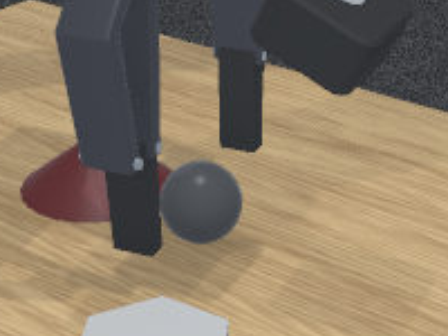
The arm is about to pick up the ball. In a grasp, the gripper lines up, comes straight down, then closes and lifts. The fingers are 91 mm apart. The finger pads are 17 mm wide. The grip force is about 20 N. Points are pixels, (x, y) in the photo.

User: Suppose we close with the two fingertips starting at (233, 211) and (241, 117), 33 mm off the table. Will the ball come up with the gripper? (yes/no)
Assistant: no
